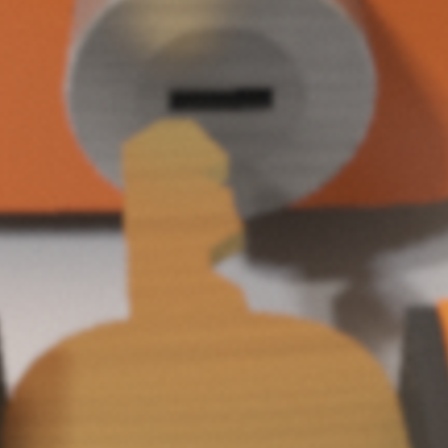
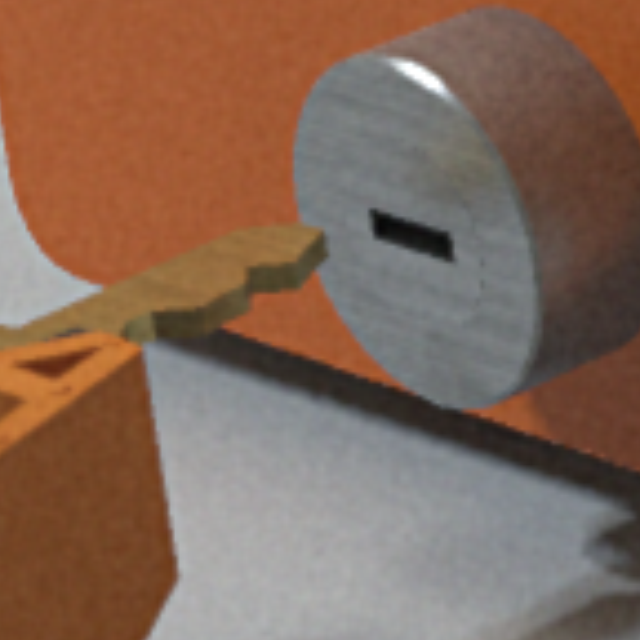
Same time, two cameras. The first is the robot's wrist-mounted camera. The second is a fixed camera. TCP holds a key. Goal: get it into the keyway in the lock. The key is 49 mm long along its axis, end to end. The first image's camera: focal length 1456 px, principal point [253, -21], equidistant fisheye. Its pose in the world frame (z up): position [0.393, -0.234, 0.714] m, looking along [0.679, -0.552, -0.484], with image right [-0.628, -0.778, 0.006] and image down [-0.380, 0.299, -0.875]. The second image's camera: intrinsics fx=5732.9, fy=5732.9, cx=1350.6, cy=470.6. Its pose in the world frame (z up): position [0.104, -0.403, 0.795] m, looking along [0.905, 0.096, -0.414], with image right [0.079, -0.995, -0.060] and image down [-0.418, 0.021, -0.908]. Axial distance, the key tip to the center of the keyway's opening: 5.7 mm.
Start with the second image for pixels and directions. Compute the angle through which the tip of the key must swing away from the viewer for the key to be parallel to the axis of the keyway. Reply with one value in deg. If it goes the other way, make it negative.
-3
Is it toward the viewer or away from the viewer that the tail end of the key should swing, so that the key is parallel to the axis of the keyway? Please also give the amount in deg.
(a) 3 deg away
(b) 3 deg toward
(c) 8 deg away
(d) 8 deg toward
a
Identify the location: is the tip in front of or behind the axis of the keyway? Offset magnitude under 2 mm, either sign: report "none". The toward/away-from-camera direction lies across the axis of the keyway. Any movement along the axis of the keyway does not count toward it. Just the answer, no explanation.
behind
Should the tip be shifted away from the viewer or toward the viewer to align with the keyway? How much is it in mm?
3 mm toward
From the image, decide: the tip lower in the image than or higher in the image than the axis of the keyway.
higher
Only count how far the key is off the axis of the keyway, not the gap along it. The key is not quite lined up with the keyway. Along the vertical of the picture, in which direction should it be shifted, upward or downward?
Downward
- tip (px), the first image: [175, 131]
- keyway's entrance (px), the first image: [220, 99]
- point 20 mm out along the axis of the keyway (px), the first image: [226, 248]
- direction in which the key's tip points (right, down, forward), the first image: [-0.09, -0.49, 0.87]
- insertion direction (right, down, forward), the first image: [-0.04, -0.48, 0.87]
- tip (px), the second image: [314, 240]
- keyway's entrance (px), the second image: [412, 235]
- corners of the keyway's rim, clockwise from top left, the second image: [369, 207], [451, 233], [456, 264], [373, 238]
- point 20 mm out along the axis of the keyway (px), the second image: [190, 328]
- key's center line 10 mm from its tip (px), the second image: [207, 288]
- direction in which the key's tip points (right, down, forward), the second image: [0.62, -0.36, 0.70]
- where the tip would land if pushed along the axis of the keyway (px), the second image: [376, 214]
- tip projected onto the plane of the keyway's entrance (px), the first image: [175, 92]
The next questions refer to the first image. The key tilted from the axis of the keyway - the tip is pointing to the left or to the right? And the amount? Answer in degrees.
3 deg left
